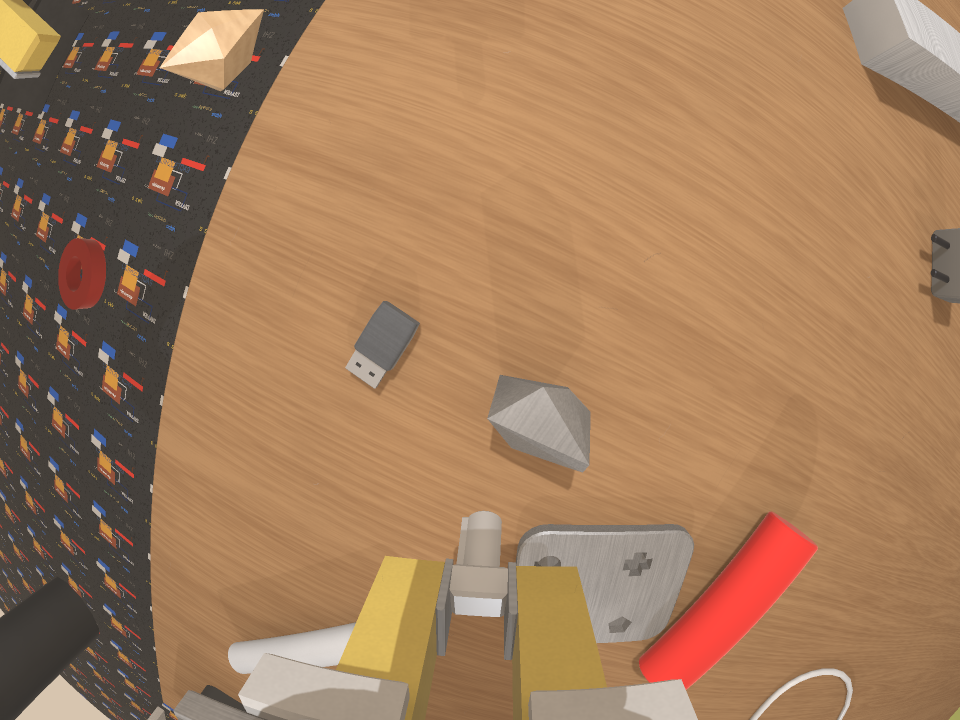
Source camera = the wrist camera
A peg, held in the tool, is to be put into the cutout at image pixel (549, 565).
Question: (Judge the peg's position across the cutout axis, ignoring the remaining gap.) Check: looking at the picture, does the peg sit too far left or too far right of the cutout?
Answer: Too far left
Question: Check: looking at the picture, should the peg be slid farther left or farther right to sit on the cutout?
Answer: Farther right
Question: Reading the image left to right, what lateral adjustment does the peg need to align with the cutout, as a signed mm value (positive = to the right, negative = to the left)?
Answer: +19.4 mm
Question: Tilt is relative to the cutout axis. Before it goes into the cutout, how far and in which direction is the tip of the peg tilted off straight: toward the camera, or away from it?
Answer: 23° toward the camera
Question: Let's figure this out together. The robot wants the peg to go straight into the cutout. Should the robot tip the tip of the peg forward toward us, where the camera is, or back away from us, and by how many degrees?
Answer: Back away from us, 23 degrees.
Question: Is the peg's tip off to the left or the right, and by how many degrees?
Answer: The right, 4°
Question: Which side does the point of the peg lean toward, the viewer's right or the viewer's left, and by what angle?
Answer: The viewer's right, 4°
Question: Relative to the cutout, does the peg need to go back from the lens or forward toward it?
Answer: Back from the lens, 56.1 mm.
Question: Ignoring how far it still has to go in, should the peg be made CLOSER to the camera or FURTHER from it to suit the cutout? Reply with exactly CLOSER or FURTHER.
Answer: FURTHER
